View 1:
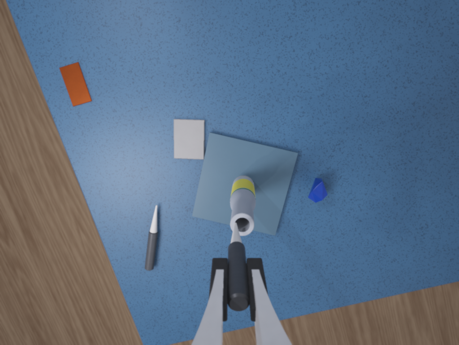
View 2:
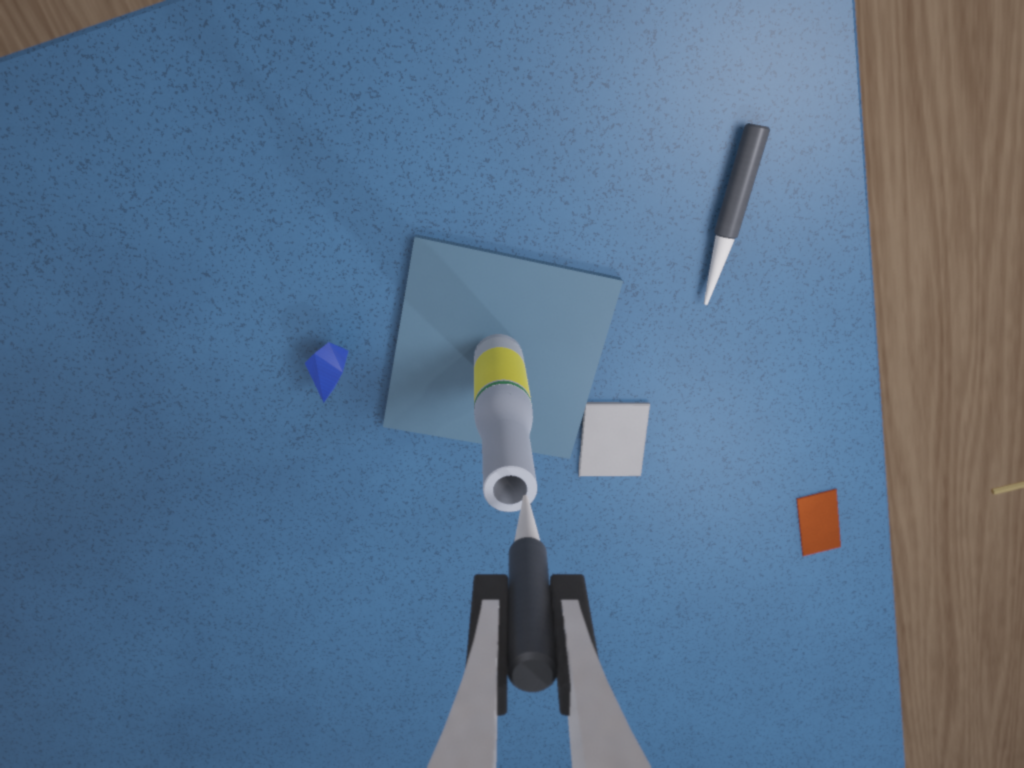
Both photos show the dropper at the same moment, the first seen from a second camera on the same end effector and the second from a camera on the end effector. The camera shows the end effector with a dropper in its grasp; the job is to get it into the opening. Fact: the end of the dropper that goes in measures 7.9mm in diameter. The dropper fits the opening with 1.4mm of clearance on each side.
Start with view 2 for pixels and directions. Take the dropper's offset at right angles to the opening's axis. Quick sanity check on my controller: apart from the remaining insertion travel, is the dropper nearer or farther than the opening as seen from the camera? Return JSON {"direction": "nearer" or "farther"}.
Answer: {"direction": "farther"}
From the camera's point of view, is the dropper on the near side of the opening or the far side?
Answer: The far side.
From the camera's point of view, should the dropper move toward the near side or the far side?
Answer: Toward the near side.
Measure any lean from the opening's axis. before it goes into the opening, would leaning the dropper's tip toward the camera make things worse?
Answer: no
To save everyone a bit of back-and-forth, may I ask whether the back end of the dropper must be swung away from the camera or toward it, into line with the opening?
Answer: Away
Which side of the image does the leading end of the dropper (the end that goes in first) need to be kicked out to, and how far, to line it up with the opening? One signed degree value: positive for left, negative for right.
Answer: 2°
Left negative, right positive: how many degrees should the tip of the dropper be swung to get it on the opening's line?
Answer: -2°
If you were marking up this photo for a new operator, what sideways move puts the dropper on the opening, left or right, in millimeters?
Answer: Left, 4.4 mm
